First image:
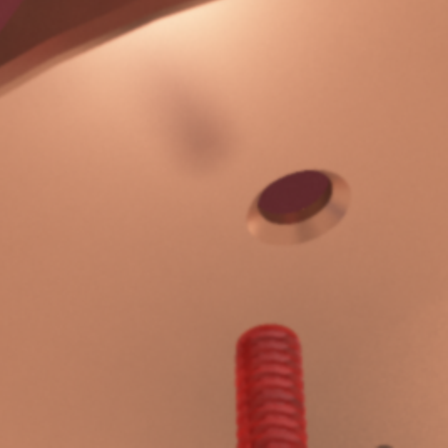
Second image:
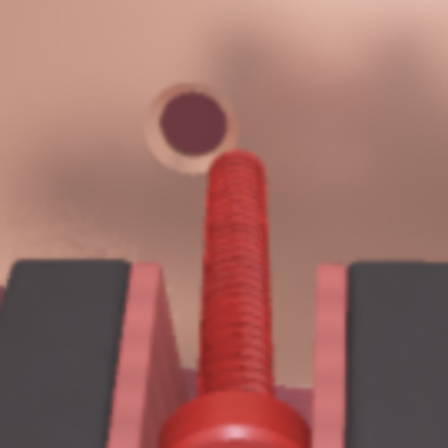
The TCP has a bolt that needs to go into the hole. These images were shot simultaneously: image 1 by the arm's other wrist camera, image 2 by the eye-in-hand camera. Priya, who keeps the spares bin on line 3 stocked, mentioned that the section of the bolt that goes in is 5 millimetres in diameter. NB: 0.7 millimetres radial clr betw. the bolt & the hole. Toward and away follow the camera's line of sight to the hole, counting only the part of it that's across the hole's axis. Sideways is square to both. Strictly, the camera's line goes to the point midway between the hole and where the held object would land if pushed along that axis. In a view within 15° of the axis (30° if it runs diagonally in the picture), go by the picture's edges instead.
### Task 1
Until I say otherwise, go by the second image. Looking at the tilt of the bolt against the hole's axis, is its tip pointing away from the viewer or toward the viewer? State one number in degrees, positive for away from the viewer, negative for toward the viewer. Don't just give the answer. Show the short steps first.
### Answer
Tip at (236, 174)
30 mm back along its center line: (235, 417)
If it were straight, that would be at (168, 333)
The difference has a component of 51.9 px away from the viewer
At about 14.58 px/mm, that's 51.9 / 14.58 = 3.6 mm
Its back end leans asin(3.6 / 30) = 7° that way, so its tip points toward the viewer
So: -7
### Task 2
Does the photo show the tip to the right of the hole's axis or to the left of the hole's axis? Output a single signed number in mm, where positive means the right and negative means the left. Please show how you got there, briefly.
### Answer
Tip at (236, 174), hole at (191, 128)
Gap along the axis ≈ 10.3 mm
Pushed straight in, it lands at (252, 139)
Its miss has a component of 58.9 px to the right
Scale that way ≈ 10.99 px/mm
Offset = 58.9 / 10.99 = 5.4 mm
So: +5.4
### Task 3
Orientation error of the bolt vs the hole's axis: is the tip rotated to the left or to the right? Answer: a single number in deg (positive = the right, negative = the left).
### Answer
-12
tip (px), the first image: (267, 344)
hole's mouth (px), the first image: (299, 208)
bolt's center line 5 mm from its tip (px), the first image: (270, 399)
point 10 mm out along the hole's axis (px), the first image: (335, 307)
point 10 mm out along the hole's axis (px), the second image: (170, 161)
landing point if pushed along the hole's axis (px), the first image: (236, 239)
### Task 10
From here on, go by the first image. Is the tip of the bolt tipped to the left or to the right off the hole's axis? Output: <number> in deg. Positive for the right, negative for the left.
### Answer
+11
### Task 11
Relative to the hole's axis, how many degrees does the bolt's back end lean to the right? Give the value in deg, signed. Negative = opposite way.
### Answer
-11
